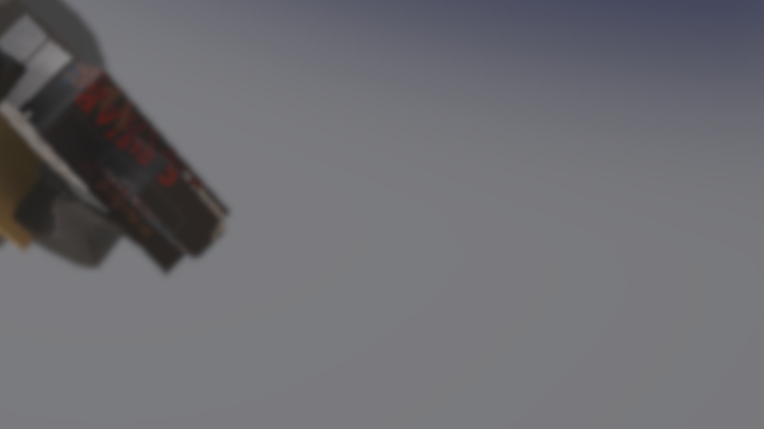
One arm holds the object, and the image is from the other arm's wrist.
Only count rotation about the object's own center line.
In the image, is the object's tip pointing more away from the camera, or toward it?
toward

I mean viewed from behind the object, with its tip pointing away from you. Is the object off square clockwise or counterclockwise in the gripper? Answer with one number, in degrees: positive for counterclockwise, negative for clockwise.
7
